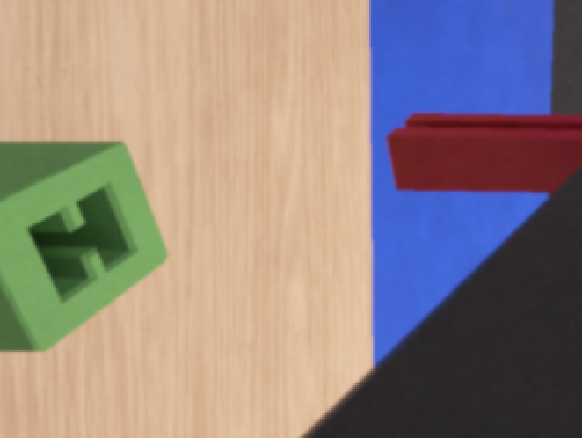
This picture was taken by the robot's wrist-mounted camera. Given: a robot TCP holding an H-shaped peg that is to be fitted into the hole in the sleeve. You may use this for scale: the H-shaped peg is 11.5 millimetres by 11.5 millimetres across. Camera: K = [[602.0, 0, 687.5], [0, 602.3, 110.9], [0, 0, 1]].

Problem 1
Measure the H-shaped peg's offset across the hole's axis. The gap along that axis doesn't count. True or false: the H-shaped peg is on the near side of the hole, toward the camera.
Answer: False

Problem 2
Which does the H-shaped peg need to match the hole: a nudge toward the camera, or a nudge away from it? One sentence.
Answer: It needs a nudge toward the camera.

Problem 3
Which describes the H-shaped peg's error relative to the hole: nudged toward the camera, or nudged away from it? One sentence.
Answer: It's nudged away from the camera.

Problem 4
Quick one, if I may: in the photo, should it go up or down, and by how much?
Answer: Down, 15.5 mm
